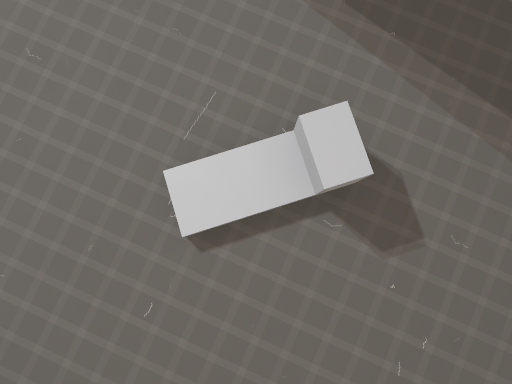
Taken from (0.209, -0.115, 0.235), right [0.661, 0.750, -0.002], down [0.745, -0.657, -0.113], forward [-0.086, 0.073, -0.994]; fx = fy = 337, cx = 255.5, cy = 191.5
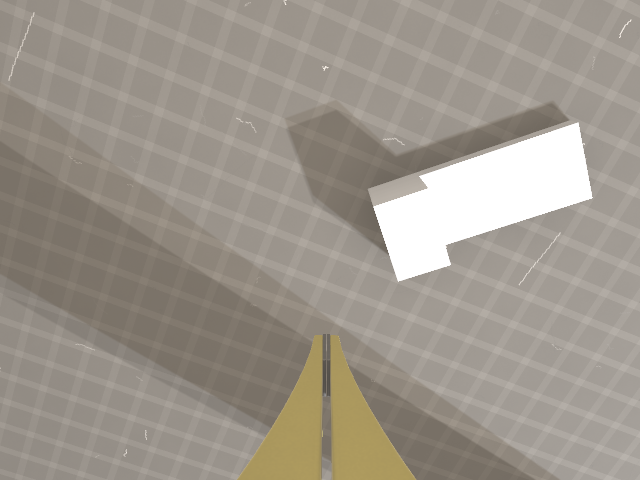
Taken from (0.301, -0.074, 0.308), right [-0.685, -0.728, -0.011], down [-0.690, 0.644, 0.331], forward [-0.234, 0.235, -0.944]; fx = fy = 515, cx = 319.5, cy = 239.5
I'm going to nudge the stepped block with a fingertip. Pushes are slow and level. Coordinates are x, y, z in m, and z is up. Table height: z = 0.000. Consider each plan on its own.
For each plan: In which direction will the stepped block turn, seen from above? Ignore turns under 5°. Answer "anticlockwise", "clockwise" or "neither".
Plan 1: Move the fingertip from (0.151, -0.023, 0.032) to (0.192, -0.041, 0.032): clockwise
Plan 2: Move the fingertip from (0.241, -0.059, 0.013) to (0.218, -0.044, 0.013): anticlockwise
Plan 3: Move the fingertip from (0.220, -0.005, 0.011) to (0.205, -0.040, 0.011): neither
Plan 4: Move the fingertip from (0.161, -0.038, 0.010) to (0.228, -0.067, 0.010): clockwise
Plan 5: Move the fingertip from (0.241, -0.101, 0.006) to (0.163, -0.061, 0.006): clockwise
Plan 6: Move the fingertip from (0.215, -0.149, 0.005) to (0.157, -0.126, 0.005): clockwise
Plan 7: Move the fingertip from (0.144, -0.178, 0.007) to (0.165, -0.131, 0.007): neither
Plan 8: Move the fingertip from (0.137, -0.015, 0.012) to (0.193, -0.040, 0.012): clockwise
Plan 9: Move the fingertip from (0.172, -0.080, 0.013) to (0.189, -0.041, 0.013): clockwise
